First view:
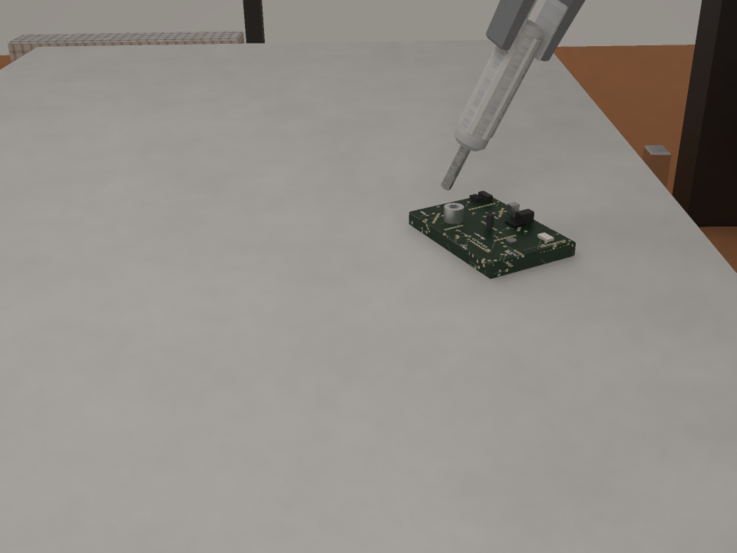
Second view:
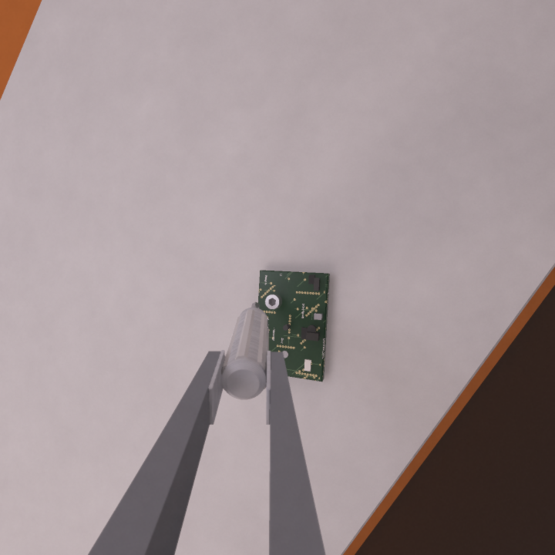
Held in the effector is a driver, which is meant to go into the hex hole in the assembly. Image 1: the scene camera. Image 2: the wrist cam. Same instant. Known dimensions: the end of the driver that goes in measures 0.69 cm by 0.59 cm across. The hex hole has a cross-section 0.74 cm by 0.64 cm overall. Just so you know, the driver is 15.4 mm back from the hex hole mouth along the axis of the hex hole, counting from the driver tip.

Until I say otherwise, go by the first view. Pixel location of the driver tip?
(445, 187)

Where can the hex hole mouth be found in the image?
(453, 206)

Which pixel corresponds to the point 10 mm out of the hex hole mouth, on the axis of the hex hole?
(454, 191)

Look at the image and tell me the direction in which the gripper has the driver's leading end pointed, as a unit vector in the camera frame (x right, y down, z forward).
[-0.39, 0.79, 0.48]

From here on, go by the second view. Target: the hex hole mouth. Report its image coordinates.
(272, 301)

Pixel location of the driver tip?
(255, 305)

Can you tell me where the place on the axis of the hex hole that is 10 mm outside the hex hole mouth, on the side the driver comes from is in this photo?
(268, 302)

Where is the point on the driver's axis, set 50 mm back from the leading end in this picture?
(251, 330)

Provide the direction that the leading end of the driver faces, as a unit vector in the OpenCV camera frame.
[-0.02, -0.23, 0.97]

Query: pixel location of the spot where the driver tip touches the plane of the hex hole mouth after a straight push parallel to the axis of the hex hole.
(262, 304)

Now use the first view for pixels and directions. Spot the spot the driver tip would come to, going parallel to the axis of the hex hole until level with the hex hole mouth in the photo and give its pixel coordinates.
(444, 211)

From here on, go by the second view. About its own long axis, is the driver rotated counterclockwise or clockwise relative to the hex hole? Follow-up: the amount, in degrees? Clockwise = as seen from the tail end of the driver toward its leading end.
Unclear from this view: probably between 5° clockwise and 24° counterclockwise. I'd look again from closer, or from another side.

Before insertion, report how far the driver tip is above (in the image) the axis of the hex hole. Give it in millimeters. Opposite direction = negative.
-1

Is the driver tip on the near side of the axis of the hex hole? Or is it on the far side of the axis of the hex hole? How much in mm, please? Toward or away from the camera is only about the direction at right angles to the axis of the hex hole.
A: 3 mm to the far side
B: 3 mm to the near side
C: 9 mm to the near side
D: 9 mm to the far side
D

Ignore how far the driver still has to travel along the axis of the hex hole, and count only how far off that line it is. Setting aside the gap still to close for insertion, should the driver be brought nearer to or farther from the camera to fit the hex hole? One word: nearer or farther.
nearer

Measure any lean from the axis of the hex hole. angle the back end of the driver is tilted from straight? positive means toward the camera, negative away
+16°

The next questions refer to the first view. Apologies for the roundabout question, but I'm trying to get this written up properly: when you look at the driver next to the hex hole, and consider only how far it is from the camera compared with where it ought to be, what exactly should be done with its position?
Move it farther from the camera

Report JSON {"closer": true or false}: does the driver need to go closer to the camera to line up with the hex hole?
{"closer": false}
